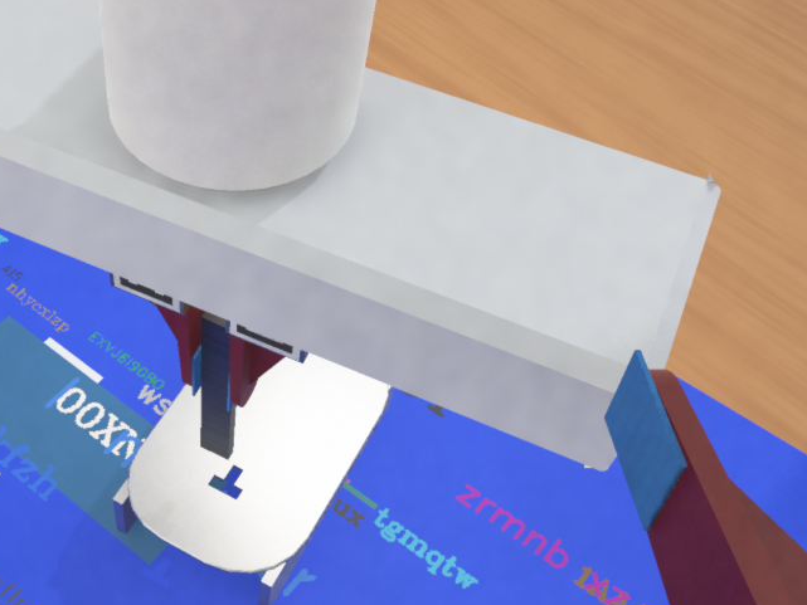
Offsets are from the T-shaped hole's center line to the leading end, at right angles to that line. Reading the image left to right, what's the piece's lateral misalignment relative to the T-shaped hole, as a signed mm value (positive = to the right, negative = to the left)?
-2.8 mm
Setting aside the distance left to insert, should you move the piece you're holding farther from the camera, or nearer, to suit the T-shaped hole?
Nearer
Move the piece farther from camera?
No
